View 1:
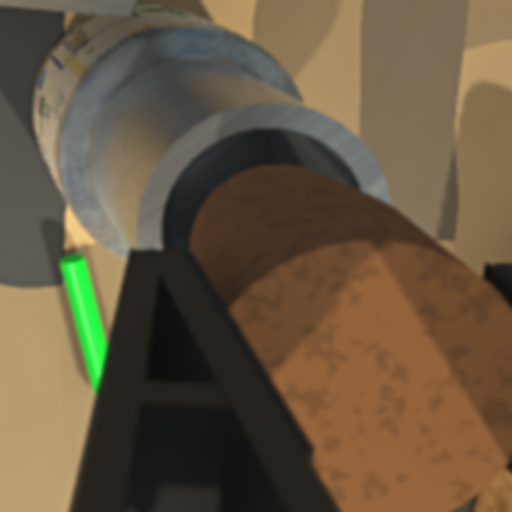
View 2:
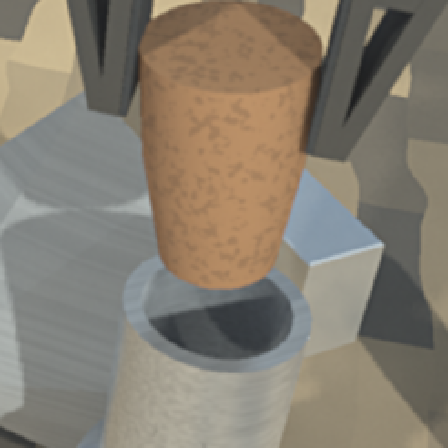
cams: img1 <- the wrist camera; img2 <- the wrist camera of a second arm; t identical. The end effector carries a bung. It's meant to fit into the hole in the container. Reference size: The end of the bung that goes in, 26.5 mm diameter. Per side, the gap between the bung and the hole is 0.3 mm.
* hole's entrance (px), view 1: (263, 227)
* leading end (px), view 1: (275, 243)
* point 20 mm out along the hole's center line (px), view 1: (315, 277)
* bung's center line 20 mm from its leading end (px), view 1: (312, 305)
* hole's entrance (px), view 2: (217, 306)
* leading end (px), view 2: (217, 250)
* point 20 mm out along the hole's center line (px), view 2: (236, 216)
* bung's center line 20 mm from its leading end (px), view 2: (223, 154)
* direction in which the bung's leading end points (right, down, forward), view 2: [0.00, 0.76, 0.65]
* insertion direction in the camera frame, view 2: [-0.12, 0.76, 0.64]
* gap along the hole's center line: 11 mm
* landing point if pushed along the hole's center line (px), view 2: (207, 300)
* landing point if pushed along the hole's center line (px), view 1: (249, 218)

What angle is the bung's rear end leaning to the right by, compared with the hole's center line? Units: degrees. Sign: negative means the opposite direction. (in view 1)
-6

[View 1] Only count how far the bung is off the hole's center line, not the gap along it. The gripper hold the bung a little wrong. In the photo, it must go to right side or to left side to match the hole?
Right side

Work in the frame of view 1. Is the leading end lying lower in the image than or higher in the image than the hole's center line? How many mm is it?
higher, 1 mm

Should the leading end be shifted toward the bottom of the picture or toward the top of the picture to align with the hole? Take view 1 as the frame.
down

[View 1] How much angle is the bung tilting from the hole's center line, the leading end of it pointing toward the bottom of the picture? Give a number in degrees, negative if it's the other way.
-2

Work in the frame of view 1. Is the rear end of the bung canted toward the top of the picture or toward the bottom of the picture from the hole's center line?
down
